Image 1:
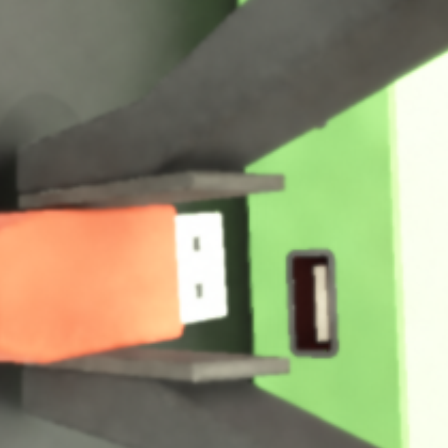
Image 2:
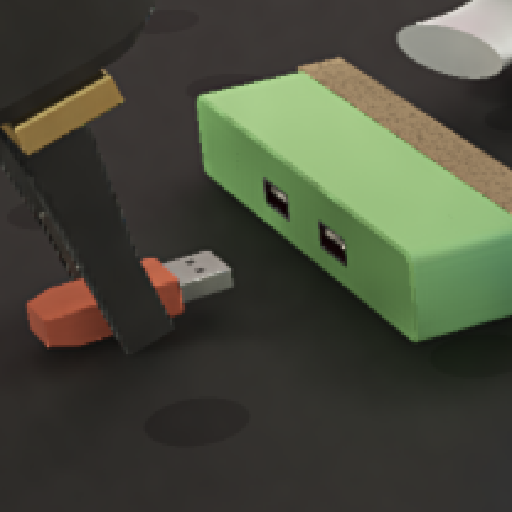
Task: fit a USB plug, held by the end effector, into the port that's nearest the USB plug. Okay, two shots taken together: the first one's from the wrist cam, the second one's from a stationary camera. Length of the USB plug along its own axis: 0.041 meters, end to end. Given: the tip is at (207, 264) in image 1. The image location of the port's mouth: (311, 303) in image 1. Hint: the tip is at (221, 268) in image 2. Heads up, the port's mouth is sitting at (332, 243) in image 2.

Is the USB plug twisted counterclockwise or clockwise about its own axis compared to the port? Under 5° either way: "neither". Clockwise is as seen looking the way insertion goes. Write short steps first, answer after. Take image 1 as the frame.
Across its tip, its midline runs from (204, 213) to (210, 315)
Matched to the port, that would run from (204, 213) to (209, 315)
So it's rolled about 0°
Final answer: neither
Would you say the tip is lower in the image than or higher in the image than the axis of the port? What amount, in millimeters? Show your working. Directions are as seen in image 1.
Tip at (207, 264), port at (311, 303)
Gap along the axis ≈ 23.1 mm
Pushed straight in, it lands at (295, 257)
Its miss has a component of 47.7 px toward the top of the picture
Scale that way ≈ 7.64 px/mm
Offset = 47.7 / 7.64 = 6.2 mm
Final answer: Higher, 6.2 mm
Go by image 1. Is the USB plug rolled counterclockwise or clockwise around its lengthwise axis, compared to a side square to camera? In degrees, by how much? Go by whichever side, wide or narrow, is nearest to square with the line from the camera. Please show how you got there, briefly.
Across its tip, its midline runs from (204, 213) to (210, 315)
Square to the camera, that would run from (200, 213) to (213, 315)
So it's rolled about 5° clockwise
Final answer: Clockwise, 5°
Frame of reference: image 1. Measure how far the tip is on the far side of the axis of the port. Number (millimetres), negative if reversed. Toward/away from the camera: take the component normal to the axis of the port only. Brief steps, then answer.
Image 1: tip at (207, 264), port at (311, 303)
Image 2: tip at (221, 268), port at (332, 243)
Let g be the gap along the axis, d the offset away from image 1's camera, and s the offset downward in image 1
s ≈ -6.2 mm
In image 1 it looks 10.7 mm out along the axis: 0.42 g + 0.91 d + 0.04 s = 10.7
In image 2 it looks 23.9 mm out along the axis: 0.94 g + 0.12 d - 0.33 s = 23.9
Solving: g = 23.1 mm, d = 1.4 mm
Final answer: 1.4
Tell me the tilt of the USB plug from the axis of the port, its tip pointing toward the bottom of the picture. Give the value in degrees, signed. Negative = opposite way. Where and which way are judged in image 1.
-1
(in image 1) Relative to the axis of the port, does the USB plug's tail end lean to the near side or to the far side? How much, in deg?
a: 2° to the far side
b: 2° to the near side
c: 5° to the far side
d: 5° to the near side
a
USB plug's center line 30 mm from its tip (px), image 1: (45, 283)
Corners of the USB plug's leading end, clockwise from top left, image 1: (187, 214), (221, 212), (227, 315), (193, 315)
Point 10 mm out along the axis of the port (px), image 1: (276, 308)
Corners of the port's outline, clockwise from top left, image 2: (319, 223), (343, 242), (345, 263), (321, 244)
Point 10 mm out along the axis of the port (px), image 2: (289, 254)
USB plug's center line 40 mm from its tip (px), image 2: (41, 323)
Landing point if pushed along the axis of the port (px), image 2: (321, 242)
